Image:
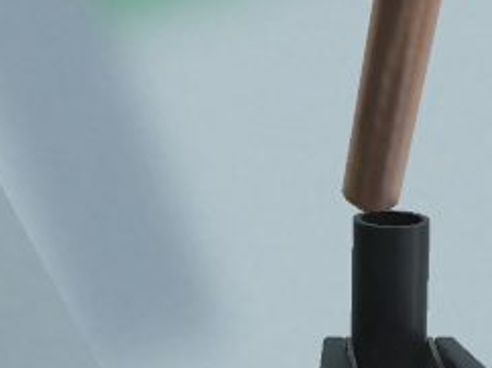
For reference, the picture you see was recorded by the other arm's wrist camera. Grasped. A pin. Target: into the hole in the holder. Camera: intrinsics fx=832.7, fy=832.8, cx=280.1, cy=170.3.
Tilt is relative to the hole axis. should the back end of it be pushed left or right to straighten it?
left
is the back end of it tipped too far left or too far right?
right
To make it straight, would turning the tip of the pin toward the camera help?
Yes
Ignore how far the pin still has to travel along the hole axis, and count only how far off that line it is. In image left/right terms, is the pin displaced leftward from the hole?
Yes
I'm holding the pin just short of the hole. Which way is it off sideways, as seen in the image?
Left.
